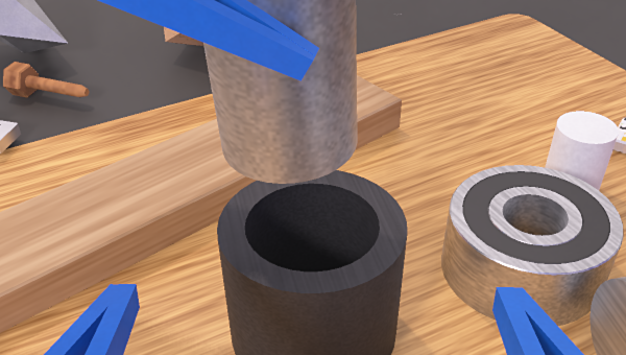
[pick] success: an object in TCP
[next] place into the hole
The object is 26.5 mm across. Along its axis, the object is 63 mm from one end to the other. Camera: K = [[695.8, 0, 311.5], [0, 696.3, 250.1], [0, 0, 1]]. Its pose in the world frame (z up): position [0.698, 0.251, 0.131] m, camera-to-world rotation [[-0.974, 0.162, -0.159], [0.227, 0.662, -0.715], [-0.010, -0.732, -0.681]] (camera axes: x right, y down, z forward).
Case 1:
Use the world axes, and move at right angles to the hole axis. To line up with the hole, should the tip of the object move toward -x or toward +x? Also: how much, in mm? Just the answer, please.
-x, 3.5 mm
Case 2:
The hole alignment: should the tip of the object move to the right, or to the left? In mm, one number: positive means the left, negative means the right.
-4.1
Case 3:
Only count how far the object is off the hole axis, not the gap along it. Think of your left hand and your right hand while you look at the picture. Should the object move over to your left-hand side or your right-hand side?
It should move over to the right-hand side.
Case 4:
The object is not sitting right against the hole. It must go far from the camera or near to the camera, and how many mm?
Near to the camera, by 2.6 mm.
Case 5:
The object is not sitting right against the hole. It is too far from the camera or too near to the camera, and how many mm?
Too far from the camera, by 2.6 mm.
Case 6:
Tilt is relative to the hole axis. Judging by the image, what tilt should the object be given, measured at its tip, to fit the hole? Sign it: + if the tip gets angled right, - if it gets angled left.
-3°
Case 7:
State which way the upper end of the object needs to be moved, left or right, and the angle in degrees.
Right, 3 degrees
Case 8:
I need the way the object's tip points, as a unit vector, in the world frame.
[-0.05, -0.01, -1.00]
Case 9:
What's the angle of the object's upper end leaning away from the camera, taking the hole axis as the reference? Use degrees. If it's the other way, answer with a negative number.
-1
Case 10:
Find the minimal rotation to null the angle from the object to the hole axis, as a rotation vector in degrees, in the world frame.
[1, -3, 0]
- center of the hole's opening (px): (312, 224)
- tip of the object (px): (289, 140)
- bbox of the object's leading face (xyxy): [222, 103, 356, 183]
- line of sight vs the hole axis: 49°
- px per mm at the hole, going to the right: 4.7
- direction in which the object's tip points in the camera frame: [0.05, 0.71, 0.70]
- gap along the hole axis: 19.5 mm
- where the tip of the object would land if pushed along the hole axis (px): (292, 217)
